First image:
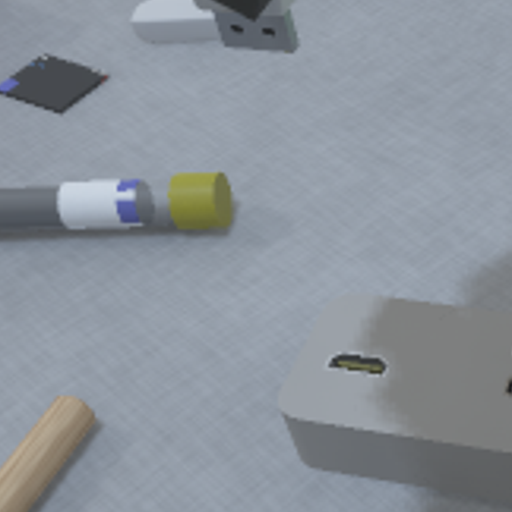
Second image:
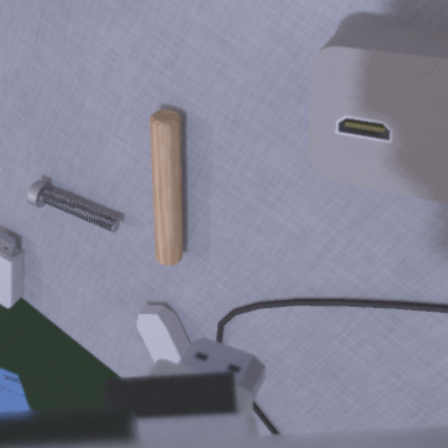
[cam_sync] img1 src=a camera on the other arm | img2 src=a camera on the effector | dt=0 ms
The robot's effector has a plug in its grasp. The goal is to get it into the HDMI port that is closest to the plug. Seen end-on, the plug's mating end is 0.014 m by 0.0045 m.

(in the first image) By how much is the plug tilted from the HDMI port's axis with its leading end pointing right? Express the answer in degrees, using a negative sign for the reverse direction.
0.2
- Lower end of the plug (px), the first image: (264, 44)
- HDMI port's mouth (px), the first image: (358, 363)
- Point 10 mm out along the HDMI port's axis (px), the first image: (350, 335)
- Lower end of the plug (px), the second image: (229, 353)
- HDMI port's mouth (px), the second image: (363, 128)
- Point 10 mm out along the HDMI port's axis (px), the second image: (353, 145)
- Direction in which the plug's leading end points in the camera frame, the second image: [0.47, -0.45, 0.76]
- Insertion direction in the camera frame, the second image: [0.46, -0.45, 0.76]
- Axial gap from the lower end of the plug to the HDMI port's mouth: 88.5 mm
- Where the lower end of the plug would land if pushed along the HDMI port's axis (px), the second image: (363, 128)
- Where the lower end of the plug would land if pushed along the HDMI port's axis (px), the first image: (358, 363)
